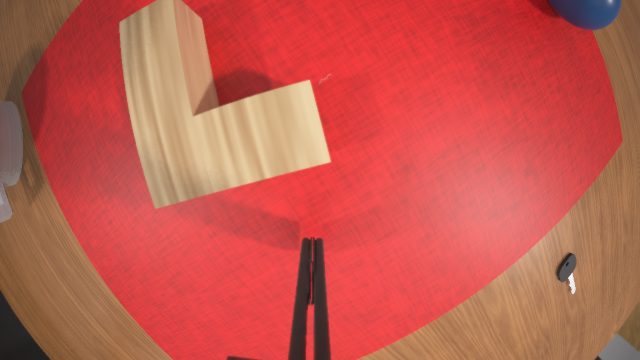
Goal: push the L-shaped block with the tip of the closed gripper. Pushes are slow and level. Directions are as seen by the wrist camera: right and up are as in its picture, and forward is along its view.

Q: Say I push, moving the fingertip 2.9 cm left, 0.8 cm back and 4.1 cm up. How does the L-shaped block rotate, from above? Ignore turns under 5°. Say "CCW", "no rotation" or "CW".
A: no rotation

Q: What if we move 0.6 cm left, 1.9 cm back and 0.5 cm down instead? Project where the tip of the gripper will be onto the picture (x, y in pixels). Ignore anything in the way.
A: (294, 279)
